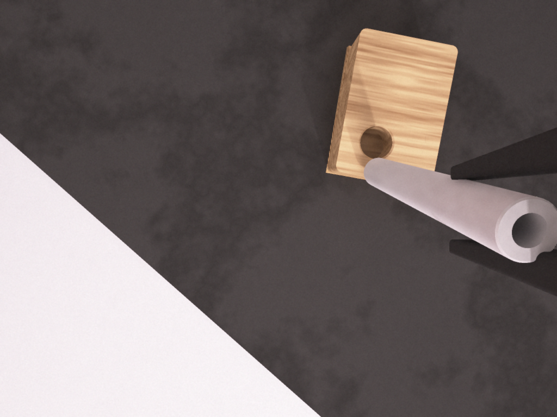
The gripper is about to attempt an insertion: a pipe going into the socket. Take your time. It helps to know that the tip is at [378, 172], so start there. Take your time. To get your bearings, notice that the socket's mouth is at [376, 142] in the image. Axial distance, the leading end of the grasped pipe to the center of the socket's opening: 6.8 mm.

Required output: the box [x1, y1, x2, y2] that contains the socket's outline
[360, 125, 392, 158]

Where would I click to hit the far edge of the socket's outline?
[392, 138]

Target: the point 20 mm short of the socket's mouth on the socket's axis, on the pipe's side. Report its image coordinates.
[388, 138]

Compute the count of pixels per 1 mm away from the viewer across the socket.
2.1

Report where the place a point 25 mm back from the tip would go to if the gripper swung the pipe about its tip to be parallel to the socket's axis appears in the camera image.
[394, 170]

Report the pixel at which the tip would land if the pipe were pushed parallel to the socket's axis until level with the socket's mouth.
[374, 172]

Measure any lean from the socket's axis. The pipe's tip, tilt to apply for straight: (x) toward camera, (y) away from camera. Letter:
x

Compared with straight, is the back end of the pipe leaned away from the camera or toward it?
Toward the camera

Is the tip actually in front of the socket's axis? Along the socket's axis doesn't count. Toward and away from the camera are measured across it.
yes
